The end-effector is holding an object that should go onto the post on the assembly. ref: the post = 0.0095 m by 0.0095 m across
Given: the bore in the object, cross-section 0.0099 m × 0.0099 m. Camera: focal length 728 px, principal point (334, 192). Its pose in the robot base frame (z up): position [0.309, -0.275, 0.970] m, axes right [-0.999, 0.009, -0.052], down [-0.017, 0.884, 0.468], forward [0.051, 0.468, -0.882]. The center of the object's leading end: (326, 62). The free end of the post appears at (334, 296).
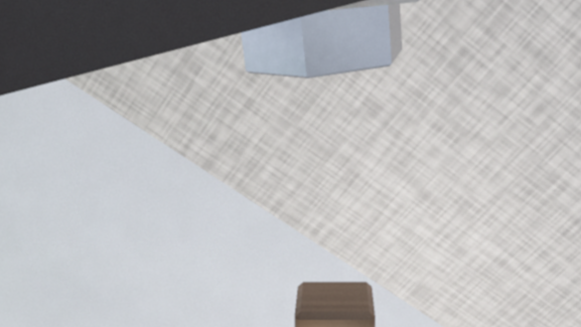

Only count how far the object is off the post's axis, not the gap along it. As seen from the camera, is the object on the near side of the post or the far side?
far
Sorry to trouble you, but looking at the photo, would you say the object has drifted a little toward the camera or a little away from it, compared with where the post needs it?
away
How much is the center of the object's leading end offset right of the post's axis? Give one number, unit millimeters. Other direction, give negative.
-1.0
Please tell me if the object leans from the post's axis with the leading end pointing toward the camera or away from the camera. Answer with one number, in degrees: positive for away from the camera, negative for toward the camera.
2
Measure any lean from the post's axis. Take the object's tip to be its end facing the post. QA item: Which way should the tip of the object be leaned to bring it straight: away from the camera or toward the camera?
The tip should be leaned 2° toward the camera.
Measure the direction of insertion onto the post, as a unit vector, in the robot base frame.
[0.00, 0.99, 0.17]
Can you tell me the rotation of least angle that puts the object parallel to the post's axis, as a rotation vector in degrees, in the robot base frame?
[2, 1, -5]
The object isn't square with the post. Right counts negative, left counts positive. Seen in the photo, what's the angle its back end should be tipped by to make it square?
-5°
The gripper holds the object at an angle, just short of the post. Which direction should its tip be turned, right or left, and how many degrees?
Left, 5 degrees
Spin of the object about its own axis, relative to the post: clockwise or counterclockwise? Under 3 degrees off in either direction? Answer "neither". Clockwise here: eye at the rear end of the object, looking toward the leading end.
counterclockwise
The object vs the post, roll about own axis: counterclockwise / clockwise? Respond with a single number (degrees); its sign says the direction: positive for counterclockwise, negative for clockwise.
18
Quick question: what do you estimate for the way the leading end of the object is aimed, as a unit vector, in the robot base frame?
[-0.08, 0.99, 0.13]
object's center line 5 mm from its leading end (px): (323, 22)
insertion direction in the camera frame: [0.00, 0.95, 0.31]
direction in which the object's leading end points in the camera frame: [0.09, 0.94, 0.34]
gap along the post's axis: 26.5 mm
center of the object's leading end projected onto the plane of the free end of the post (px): (327, 254)
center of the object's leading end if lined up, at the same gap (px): (334, 78)
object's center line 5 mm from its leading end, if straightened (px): (326, 21)
